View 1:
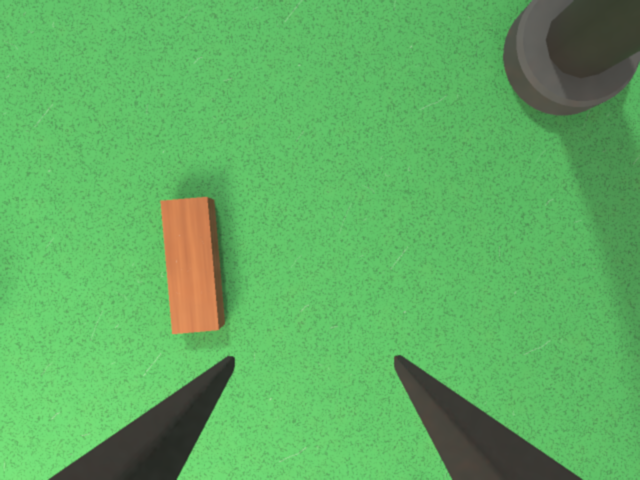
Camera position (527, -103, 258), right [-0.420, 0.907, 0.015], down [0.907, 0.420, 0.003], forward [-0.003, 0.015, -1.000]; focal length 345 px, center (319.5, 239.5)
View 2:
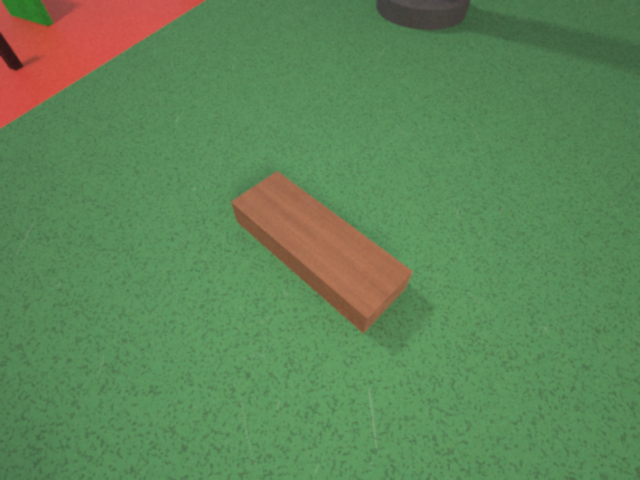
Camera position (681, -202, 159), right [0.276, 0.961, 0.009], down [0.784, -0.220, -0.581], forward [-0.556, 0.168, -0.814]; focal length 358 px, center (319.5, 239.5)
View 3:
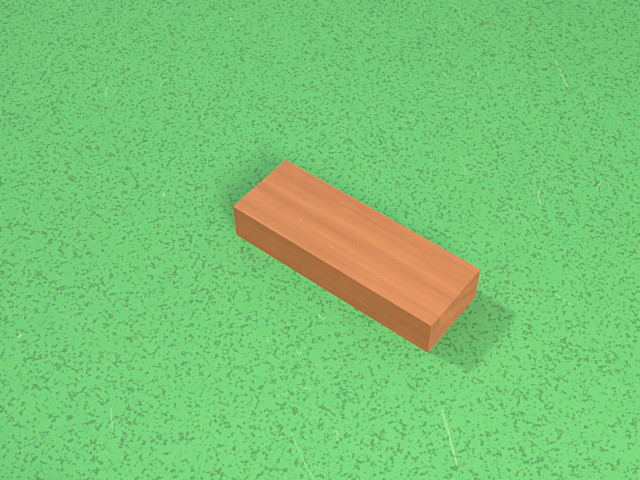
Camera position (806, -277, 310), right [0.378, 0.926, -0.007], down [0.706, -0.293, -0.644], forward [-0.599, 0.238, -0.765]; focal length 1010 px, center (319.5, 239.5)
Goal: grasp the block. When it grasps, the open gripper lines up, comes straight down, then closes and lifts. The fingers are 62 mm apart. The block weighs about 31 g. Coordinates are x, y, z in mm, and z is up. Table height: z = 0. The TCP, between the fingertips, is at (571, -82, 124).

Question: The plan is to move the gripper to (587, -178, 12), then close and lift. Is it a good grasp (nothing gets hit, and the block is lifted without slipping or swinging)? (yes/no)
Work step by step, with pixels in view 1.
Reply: Open fingertips: (138, 270) and (226, 270)
Their height above the table: 12 mm
Way in: clear.
The fingers overlap it by 5 mm from their tips.
Width at the pads: 32 mm
Once gripped, the pads press on it head-on.
Weight: about 31 g
Center of mass: (193, 264), 4 mm horizontally from the middle of where it's gripped
The pads can hold that.
Answer: yes

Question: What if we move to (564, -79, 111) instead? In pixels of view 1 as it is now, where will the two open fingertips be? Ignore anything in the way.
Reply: (255, 340) and (400, 339)

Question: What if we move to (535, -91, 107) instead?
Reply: (259, 265) and (400, 265)

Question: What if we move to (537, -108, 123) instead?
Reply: (212, 254) and (370, 254)
